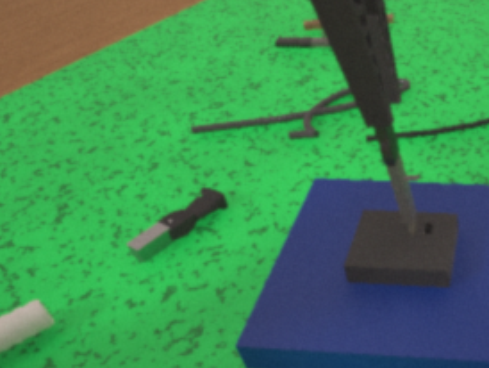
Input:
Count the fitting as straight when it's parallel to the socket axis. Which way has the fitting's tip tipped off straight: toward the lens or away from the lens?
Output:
Toward the lens, by 2°.
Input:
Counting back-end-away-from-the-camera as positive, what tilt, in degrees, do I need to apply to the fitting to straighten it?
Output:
-2 degrees
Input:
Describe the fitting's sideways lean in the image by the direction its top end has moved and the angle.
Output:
Left, 8°
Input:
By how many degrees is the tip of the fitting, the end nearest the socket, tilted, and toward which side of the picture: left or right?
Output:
8° to the right
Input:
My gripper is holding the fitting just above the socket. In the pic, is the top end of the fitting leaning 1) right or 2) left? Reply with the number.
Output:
2
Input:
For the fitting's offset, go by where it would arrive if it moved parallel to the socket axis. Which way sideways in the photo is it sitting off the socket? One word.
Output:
left
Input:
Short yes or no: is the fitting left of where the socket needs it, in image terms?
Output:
Yes
